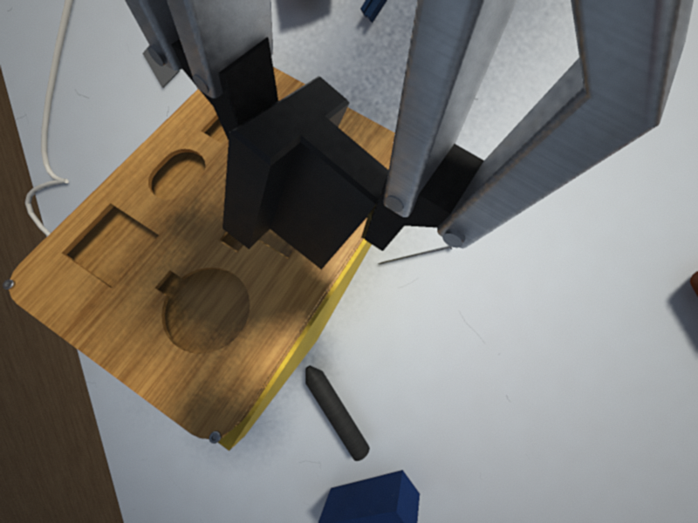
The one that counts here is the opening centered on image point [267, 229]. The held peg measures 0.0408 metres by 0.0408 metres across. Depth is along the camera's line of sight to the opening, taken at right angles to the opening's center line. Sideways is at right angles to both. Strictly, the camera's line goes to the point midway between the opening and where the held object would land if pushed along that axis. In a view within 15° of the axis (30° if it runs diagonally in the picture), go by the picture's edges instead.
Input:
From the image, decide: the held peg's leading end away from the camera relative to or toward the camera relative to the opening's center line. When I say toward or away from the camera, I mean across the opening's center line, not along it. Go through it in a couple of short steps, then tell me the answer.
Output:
Leading end at (293, 230), opening at (267, 229)
Gap along the axis ≈ 48.5 mm
Pushed straight in, it lands at (304, 261)
Its miss has a component of 44.1 px toward the camera
Scale that way ≈ 1.55 px/mm
Offset = 44.1 / 1.55 = 28.5 mm
Final answer: Toward

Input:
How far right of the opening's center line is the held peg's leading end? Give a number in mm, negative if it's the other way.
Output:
11.6

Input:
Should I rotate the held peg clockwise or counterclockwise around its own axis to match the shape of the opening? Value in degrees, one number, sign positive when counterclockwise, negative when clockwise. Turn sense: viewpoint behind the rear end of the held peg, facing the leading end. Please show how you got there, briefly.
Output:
Across its leading end, its midline runs from (258, 202) to (327, 257)
Matched to the opening, that would run from (257, 203) to (328, 256)
So it's rolled about 2° clockwise
Final answer: 2

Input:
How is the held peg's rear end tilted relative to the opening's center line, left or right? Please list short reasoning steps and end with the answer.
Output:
Leading end at (293, 230)
50 mm back along its center line: (332, 152)
If it were straight, that would be at (269, 161)
The difference has a component of 62.8 px right
At about 3.41 px/mm, that's 62.8 / 3.41 = 18.4 mm
Its rear end leans asin(18.4 / 50) = 22° that way, so its leading end points left
Final answer: Right

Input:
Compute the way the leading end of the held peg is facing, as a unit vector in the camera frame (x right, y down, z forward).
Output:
[-0.39, 0.38, 0.84]
